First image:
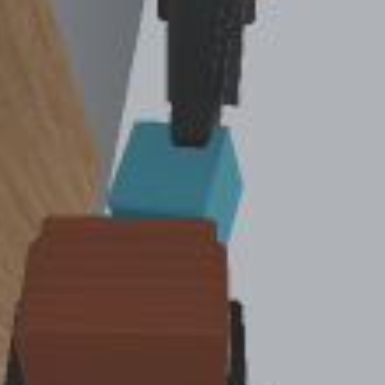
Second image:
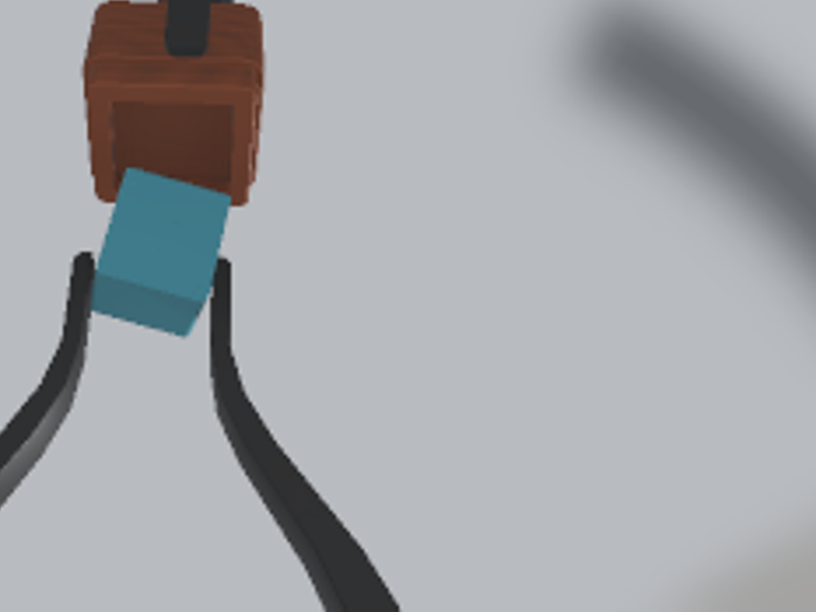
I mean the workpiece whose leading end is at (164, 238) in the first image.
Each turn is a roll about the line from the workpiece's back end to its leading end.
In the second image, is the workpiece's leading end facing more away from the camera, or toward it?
away

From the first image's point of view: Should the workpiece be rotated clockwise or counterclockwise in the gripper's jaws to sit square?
clockwise

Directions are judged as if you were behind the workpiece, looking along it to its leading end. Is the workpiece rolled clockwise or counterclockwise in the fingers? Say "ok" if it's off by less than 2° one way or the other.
clockwise
